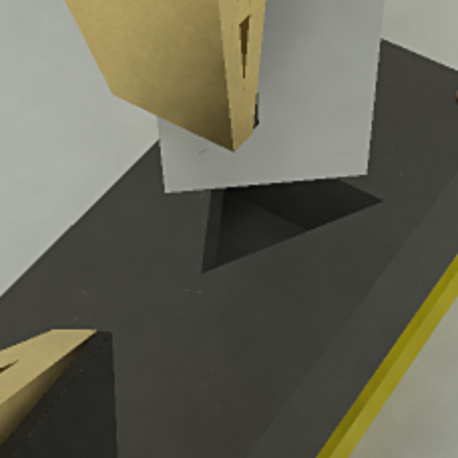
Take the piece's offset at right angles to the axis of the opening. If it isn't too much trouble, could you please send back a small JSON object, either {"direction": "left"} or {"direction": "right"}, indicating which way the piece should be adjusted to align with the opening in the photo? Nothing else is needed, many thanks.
{"direction": "right"}

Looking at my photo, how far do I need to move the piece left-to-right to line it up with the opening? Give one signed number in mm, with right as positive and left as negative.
+1.1 mm

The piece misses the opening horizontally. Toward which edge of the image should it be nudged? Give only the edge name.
right

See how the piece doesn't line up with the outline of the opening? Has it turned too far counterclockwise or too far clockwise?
clockwise

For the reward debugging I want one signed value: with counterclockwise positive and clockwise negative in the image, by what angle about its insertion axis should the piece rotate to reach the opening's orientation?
19°

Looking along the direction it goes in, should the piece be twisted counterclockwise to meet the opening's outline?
Yes.

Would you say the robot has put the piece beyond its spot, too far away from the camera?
No

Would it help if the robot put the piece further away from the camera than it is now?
Yes
